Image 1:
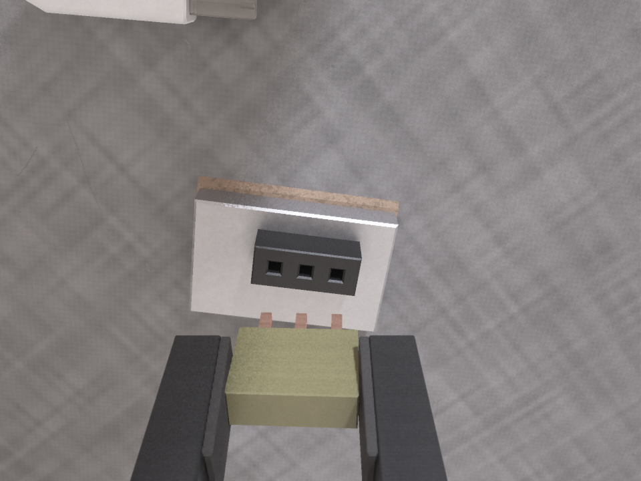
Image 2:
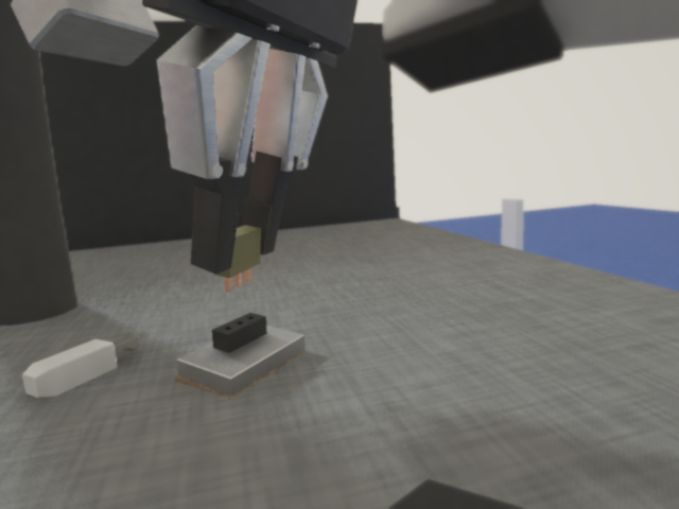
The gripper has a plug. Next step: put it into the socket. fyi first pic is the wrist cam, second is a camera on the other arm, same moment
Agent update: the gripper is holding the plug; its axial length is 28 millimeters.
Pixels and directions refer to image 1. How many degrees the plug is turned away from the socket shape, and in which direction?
8° counterclockwise
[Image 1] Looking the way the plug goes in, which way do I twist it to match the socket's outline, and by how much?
Clockwise, 8°
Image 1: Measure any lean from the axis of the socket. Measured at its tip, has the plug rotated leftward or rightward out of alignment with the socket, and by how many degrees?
Rightward, 2°
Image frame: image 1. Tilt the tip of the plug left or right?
Left
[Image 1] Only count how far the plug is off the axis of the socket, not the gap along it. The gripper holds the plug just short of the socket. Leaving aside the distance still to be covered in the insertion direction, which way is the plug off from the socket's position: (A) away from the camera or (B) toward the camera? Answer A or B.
A
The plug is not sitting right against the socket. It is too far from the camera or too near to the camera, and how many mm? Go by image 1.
Too far from the camera, by 0.8 mm.
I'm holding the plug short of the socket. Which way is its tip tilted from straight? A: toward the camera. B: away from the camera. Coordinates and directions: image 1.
A
